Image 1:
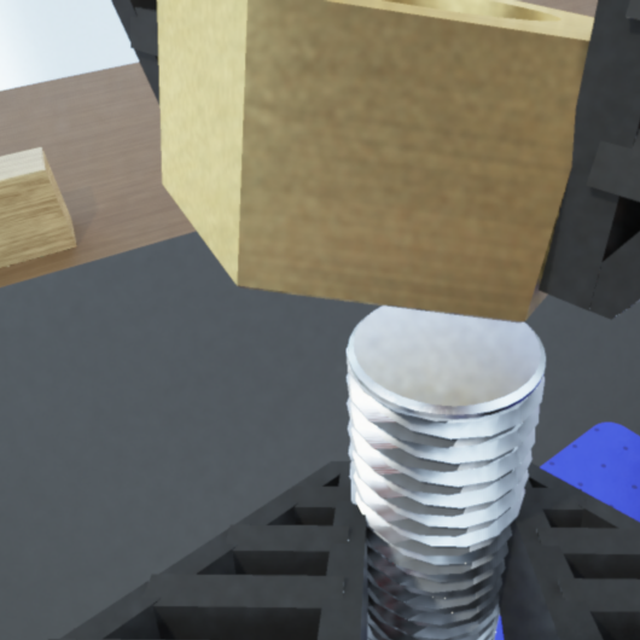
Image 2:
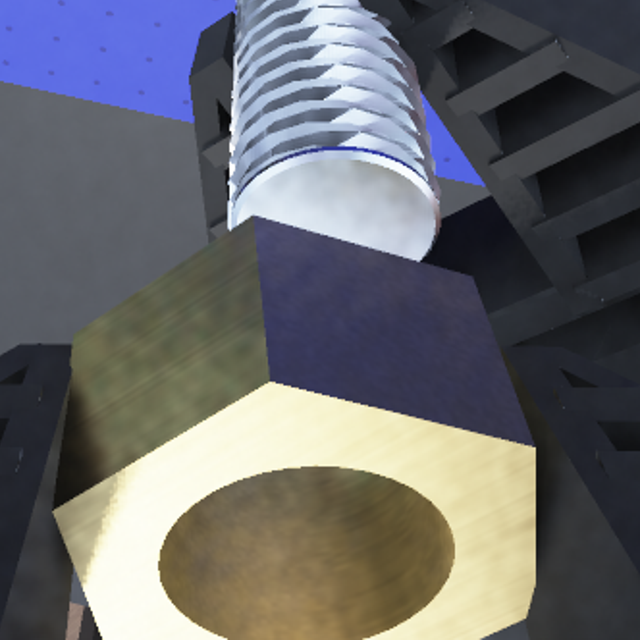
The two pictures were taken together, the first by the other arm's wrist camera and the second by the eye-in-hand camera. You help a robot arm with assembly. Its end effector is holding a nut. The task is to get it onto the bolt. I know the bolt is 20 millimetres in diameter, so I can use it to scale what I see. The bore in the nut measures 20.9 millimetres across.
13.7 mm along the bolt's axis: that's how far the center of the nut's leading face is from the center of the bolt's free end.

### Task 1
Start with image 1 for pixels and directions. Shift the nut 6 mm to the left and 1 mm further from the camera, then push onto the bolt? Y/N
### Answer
No. That move goes the wrong way. Tilt the nut's back end 8 degrees to the left and 5 degrees nearer to the camera, pivoting on its leading end. Move the nut 6 mm to the right and 1 mm further from the camera. Then push it straight on.
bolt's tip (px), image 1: [445, 343]
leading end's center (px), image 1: [381, 216]
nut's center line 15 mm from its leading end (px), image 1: [410, 25]
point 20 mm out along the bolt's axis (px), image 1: [460, 142]
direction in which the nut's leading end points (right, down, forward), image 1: [-0.13, 0.85, 0.51]
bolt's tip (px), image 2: [335, 231]
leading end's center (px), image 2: [284, 384]
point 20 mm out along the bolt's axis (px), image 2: [349, 422]
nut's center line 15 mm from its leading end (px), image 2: [303, 540]
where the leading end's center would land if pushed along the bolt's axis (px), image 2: [282, 260]
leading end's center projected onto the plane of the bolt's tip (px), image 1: [381, 345]

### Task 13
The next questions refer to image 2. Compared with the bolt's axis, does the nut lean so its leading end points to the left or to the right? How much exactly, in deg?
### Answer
left, 4 degrees

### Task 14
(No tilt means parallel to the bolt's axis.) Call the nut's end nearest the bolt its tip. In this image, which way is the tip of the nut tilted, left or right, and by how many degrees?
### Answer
Left, 4 degrees
